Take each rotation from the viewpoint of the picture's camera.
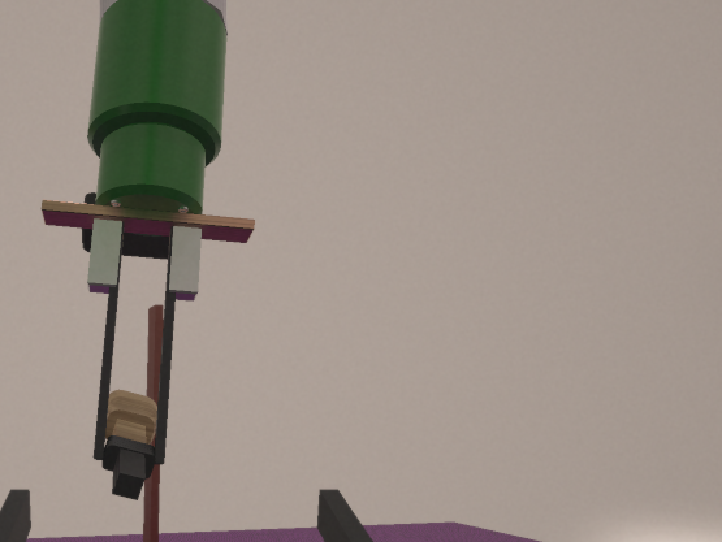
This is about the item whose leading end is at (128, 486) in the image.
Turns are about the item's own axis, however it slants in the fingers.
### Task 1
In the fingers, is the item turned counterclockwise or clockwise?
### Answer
Clockwise
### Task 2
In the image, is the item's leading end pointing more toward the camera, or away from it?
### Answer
Toward
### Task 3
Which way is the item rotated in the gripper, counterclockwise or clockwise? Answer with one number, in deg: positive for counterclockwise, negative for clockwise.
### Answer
-12
